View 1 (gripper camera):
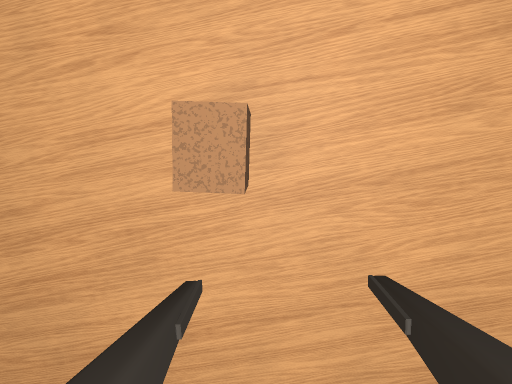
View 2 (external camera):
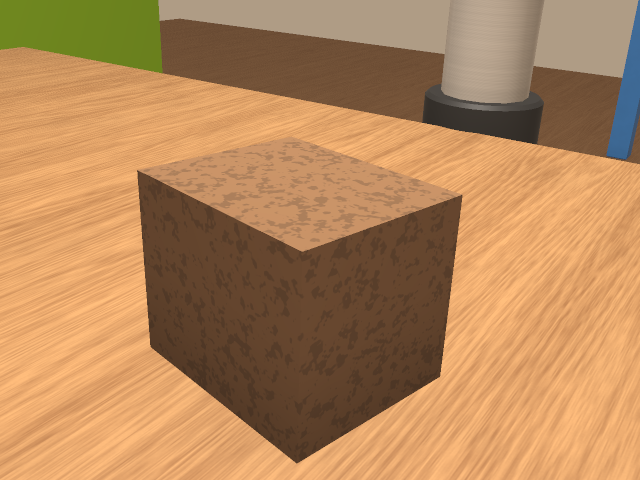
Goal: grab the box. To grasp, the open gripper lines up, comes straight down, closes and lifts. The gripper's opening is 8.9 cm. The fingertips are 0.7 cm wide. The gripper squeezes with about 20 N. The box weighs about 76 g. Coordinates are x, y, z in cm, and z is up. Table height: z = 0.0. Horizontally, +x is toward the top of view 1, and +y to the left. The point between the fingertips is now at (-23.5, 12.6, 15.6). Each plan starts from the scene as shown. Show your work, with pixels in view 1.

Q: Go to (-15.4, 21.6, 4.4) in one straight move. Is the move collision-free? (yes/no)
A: Path of the gripper's tip: (284, 282) to (178, 139)
Height above the table: 15.6 cm to 4.4 cm
After 13.6 cm, a finger hits the box at (242, 149).
Answer: no

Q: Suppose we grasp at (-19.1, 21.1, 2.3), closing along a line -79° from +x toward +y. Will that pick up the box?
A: Open fingertips: (148, 186) and (233, 169)
Their height above the table: 2.3 cm
Way in: a finger hits the box at (228, 169).
Answer: No.

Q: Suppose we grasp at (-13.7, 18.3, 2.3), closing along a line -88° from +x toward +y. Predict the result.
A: Open fingertips: (172, 124) and (262, 120)
Their height above the table: 2.3 cm
Way in: clear.
The fingers overlap it by 4.1 cm from their tips.
Width at the pads: 6.3 cm
Once gripped, the pads press on it about 5° from head-on.
Weight: about 76 g
Center of mass: (215, 148), 2.6 cm horizontally from the middle of where it's gripped
The pads can hold that.
Answer: It's held firmly, and lifts cleanly.
